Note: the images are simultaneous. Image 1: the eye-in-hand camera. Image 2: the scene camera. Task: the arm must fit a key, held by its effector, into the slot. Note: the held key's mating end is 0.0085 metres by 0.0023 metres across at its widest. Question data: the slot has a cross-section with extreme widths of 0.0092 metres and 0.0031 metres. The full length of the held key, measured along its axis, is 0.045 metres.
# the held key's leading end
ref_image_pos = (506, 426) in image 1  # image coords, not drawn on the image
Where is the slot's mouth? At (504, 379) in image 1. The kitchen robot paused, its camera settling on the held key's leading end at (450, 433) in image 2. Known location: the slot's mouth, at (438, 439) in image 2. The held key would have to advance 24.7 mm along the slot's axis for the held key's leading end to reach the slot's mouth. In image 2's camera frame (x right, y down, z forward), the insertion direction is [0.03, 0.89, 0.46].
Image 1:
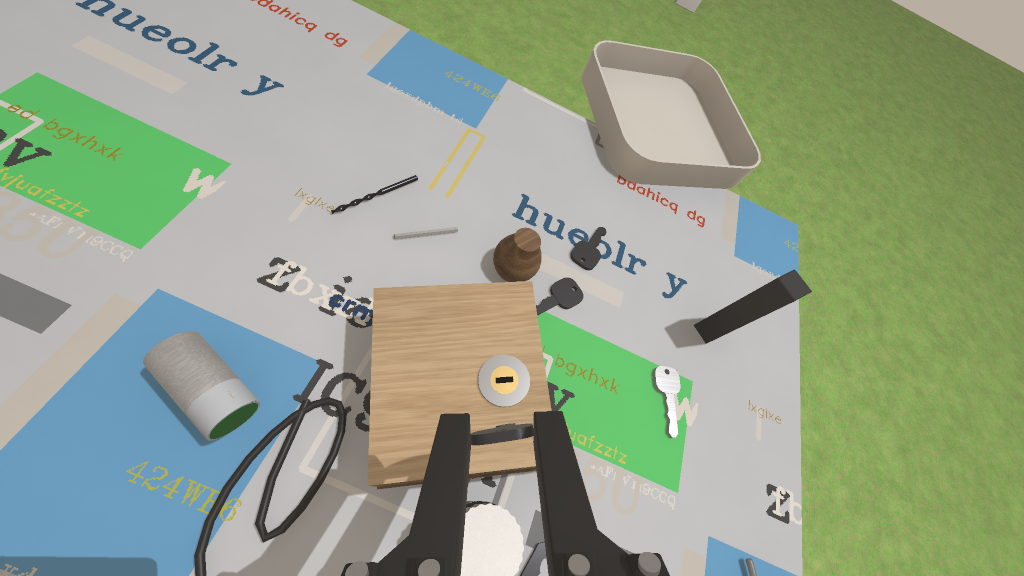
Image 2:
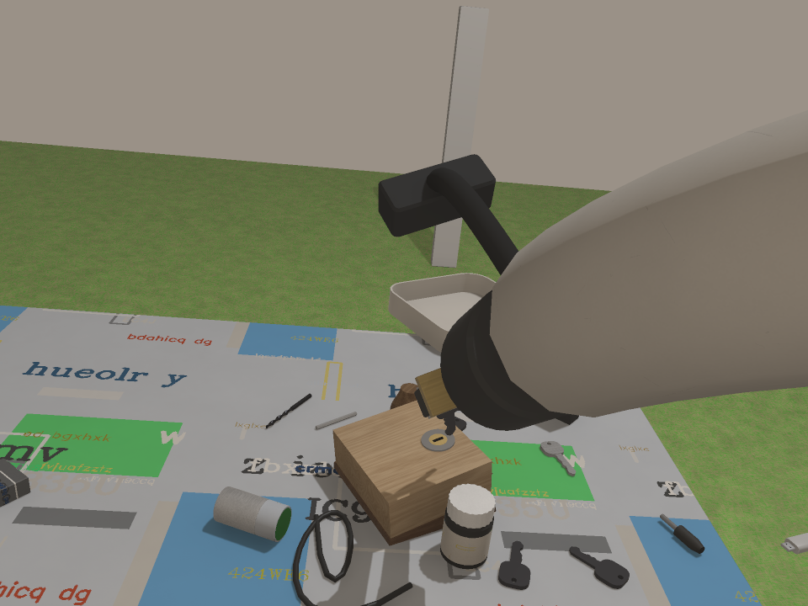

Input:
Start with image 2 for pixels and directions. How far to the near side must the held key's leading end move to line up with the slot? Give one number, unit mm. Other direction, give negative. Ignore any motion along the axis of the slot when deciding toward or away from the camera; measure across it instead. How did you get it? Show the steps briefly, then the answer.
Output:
Image 2: tip at (450, 433), slot at (438, 439)
Image 1: tip at (506, 426), slot at (504, 379)
Let g be the gap along the axis, d the offset away from image 2's camera, and s the offset to the right in image 2
s ≈ 9.4 mm
In image 2 it looks 4.1 mm out along the axis: 0.78 g + 0.62 d - 0.01 s = 4.1
In image 1 it looks -17.3 mm out along the axis: 0.26 g + 0.97 d = -17.3
Solving: g = 24.8 mm, d = -24.5 mm
=> -24.5
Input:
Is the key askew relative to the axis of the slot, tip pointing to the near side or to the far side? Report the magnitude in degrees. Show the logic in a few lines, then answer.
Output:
If it were straight, the key would be seen about 52° from end-on
It's seen about 38° from end-on
Its back end leans 52 - 38 = 14° to the near side, so its tip points to the far side
=> 14° to the far side
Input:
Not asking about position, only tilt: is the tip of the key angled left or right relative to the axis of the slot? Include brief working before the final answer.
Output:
Tip at (450, 433)
20 mm back along its center line: (448, 416)
If it were straight, that would be at (450, 411)
The difference has a component of 1.5 px left
At about 1.38 px/mm, that's 1.5 / 1.38 = 1.1 mm
Its back end leans asin(1.1 / 20) = 3° that way, so its tip points right
=> Right
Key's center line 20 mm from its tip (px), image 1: (504, 430)
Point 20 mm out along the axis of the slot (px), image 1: (509, 369)
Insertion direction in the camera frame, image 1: [-0.13, 0.44, 0.89]
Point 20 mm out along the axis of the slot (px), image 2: (437, 418)
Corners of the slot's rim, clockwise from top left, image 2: (432, 440), (442, 436), (444, 438), (434, 442)
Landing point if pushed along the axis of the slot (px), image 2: (450, 460)
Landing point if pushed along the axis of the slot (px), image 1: (500, 433)
